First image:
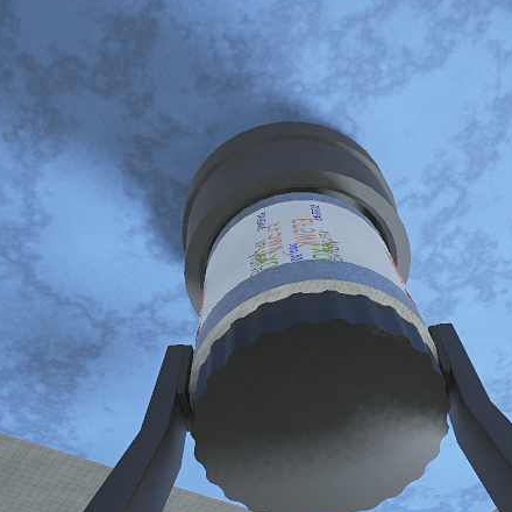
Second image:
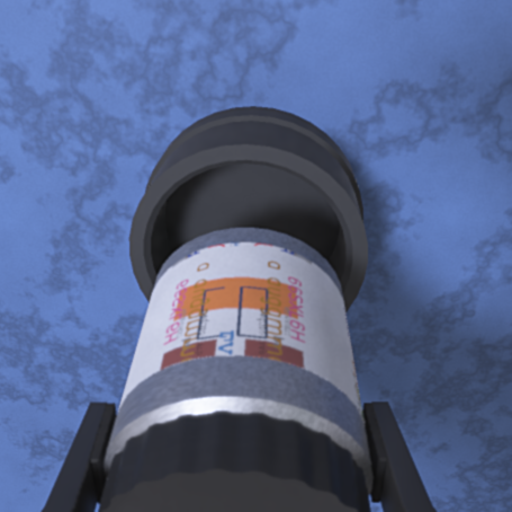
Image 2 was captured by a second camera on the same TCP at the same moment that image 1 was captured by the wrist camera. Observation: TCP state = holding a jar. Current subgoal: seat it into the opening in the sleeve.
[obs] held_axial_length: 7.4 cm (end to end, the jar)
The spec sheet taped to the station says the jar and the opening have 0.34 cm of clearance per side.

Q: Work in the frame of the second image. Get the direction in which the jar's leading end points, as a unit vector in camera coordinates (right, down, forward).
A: [0.04, -0.54, 0.84]

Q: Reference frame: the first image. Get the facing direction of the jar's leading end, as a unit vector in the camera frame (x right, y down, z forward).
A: [-0.12, -0.46, 0.88]

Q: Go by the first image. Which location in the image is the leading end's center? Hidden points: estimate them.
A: [299, 277]

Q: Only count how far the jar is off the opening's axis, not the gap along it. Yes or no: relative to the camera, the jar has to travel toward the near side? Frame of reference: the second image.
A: Yes

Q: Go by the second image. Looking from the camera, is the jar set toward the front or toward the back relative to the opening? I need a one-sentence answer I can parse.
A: It is set toward the back.

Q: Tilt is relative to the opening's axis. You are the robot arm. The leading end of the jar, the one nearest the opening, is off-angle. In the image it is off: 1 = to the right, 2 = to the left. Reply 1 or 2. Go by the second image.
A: 2

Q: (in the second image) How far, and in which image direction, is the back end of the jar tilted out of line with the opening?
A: 2° to the right

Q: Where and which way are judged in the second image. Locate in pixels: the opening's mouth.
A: [246, 258]

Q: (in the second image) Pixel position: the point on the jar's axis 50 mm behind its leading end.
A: [239, 441]

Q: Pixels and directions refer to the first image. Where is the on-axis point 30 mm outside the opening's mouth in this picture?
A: [311, 327]

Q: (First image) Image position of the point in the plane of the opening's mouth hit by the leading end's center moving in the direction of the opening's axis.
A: [295, 256]

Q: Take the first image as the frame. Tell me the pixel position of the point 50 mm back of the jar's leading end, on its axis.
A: [313, 365]

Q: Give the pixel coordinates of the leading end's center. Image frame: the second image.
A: [248, 301]

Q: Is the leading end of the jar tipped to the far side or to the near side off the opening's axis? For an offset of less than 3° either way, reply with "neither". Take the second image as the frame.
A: Near side

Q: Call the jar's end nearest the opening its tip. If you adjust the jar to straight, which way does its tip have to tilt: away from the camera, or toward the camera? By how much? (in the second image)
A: Away from the camera, 7 degrees

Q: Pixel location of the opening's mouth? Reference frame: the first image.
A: [300, 275]

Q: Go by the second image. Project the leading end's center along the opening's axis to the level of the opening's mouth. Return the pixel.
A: [250, 279]
